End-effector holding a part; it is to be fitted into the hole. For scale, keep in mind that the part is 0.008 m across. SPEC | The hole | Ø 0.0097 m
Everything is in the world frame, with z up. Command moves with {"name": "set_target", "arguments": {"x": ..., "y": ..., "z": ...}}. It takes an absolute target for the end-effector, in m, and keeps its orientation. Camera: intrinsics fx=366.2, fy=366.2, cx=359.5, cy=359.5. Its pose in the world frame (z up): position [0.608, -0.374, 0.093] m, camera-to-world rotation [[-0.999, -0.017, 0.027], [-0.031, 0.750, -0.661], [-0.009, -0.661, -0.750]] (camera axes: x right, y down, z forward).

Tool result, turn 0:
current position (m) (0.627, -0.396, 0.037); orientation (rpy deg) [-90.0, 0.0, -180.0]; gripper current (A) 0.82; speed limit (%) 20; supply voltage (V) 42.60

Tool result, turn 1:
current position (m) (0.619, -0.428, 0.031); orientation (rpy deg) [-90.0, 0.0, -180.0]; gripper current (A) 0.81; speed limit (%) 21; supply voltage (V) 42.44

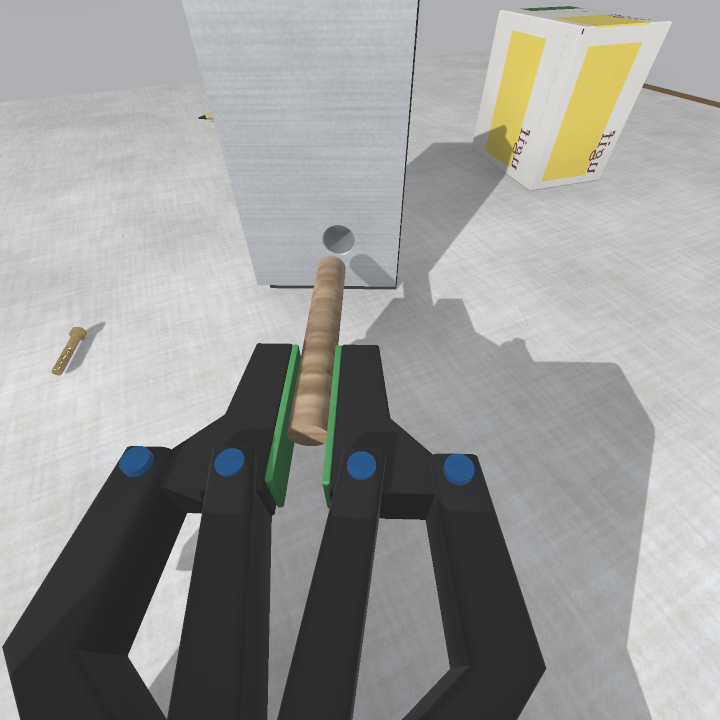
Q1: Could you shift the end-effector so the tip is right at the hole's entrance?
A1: {"name": "set_target", "arguments": {"x": 0.618, "y": -0.443, "z": 0.031}}
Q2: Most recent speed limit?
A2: 21%
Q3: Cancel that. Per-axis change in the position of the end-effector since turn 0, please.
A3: (-0.008, -0.032, -0.006)
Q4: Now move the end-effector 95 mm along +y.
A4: {"name": "set_target", "arguments": {"x": 0.619, "y": -0.333, "z": 0.031}}
